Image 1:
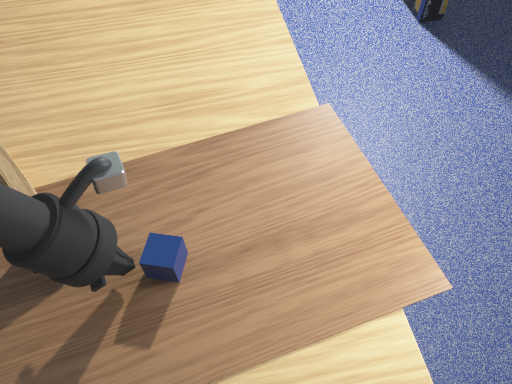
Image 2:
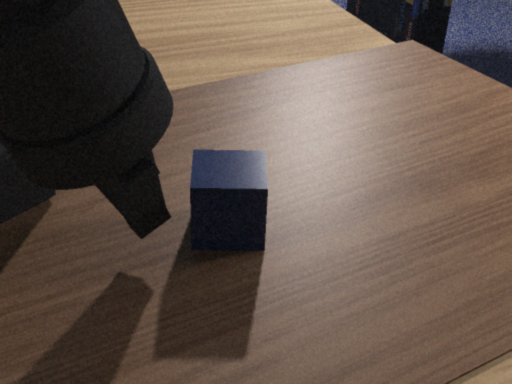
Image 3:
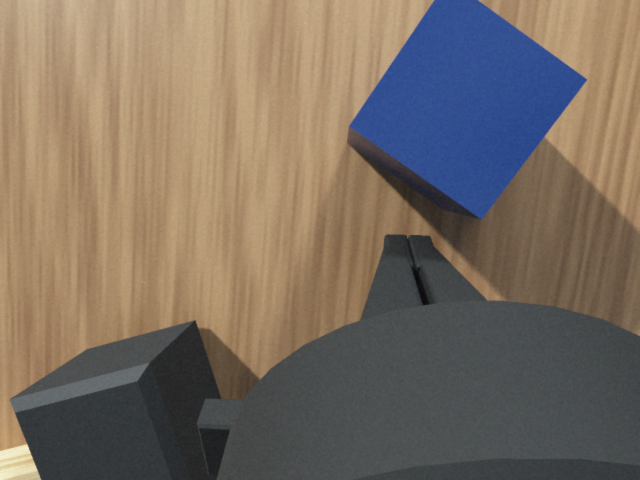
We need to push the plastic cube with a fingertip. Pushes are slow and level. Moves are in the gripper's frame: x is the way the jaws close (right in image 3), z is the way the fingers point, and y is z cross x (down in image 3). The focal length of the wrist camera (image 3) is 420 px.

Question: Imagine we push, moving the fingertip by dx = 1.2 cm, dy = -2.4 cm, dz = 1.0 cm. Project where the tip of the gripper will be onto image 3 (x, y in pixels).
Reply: (450, 175)

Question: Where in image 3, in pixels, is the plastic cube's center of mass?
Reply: (445, 116)

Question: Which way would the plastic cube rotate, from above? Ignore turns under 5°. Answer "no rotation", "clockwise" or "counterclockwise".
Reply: counterclockwise

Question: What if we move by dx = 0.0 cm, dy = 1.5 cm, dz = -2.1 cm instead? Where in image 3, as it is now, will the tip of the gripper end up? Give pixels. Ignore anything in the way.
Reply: (407, 349)

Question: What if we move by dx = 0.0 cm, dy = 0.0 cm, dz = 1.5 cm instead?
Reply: (399, 238)

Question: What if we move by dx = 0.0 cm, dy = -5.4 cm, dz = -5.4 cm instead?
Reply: (499, 140)

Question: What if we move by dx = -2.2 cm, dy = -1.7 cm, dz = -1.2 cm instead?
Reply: (329, 230)

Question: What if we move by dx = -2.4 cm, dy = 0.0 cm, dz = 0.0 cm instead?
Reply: (325, 259)
